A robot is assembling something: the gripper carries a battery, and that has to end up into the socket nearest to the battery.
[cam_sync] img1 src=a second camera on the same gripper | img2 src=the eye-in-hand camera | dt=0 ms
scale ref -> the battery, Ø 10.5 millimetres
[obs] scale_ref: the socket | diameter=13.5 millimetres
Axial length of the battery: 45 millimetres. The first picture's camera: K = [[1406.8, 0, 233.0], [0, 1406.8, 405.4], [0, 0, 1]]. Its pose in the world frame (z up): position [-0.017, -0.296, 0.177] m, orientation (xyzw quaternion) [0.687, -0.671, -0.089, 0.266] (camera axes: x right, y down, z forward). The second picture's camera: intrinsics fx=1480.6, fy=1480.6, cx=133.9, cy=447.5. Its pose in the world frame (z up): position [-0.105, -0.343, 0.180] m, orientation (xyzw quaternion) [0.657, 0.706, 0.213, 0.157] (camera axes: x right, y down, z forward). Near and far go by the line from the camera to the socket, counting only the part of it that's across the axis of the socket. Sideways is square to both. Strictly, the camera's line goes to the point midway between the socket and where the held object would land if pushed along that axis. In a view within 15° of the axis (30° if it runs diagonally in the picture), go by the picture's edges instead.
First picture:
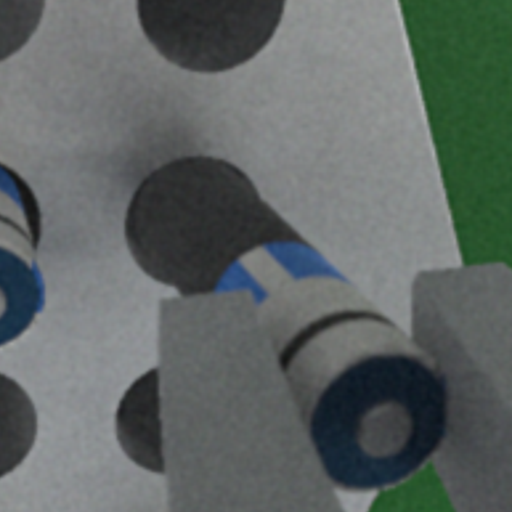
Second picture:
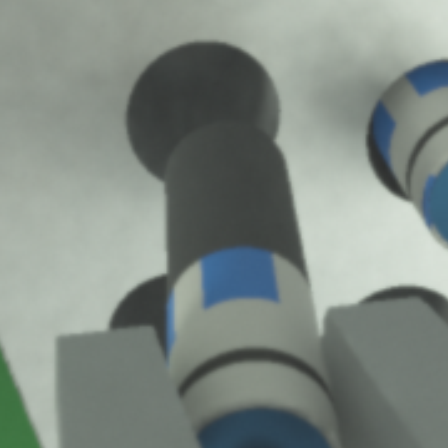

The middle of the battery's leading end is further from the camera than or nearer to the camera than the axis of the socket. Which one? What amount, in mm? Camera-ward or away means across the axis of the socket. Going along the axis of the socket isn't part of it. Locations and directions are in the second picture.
3.8 mm further
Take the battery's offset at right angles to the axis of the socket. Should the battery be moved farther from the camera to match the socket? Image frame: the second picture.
No
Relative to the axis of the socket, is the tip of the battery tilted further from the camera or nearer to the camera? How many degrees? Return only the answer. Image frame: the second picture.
2 degrees nearer
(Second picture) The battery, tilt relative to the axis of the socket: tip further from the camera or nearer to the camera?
nearer
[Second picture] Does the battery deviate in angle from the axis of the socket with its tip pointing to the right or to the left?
right
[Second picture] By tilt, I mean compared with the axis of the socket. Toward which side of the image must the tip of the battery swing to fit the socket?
Left
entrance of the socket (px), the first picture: (194, 223)
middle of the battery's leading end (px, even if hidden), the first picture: (190, 211)
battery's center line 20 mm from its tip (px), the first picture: (260, 290)
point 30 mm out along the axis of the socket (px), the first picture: (277, 370)
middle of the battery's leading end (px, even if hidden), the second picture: (226, 178)
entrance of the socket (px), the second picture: (203, 118)
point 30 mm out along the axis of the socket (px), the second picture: (246, 254)
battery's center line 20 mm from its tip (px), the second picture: (238, 288)
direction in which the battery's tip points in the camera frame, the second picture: [0.01, -0.56, 0.83]
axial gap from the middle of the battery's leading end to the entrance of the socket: 5.4 mm
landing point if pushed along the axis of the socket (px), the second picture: (219, 156)
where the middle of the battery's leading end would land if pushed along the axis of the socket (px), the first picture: (178, 190)
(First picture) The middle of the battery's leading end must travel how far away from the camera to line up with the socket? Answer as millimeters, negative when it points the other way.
3.8
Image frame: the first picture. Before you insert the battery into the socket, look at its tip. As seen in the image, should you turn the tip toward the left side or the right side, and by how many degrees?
The right side, 5 degrees
